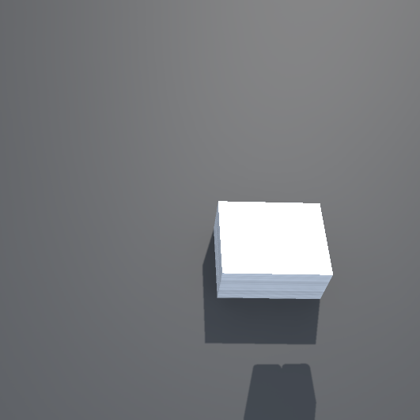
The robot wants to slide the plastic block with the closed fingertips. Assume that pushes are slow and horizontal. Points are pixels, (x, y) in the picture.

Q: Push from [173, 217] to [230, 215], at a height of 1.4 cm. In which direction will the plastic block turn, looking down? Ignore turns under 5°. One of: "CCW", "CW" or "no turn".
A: CW
